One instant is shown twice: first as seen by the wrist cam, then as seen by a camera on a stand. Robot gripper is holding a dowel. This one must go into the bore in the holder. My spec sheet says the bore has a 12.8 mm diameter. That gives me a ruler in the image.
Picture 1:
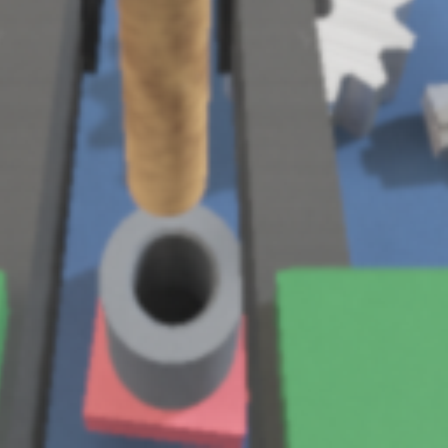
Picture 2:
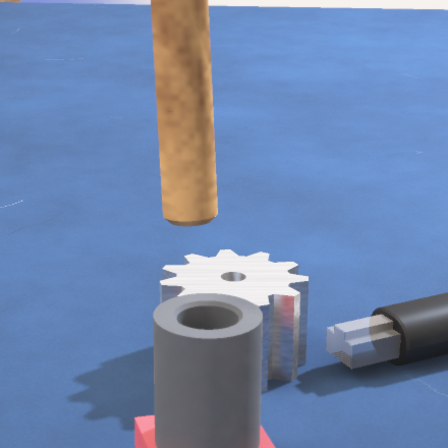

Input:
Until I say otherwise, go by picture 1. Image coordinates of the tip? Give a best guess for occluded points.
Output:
(166, 182)
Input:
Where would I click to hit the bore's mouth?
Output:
(173, 277)
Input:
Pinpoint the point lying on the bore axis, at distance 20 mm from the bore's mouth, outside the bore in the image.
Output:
(173, 231)
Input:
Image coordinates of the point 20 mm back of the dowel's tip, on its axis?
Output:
(165, 109)
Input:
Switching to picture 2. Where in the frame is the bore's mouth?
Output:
(207, 314)
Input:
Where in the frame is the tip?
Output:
(190, 221)
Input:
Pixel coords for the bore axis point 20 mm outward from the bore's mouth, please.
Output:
(208, 223)
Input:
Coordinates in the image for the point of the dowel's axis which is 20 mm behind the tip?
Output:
(185, 124)
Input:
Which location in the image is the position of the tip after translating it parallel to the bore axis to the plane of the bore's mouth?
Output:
(190, 302)
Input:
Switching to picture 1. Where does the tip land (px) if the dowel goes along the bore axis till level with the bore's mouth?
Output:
(166, 226)
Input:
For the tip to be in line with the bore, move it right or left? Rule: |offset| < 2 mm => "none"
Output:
none
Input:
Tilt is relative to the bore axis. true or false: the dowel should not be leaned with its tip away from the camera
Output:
false
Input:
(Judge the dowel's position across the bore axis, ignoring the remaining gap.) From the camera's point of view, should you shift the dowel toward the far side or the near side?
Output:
The near side
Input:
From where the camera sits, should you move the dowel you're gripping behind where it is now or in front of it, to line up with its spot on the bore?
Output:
In front
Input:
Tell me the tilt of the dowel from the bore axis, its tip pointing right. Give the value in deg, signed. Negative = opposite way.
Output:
1
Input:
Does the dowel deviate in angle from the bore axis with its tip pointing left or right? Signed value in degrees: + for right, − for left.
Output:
1
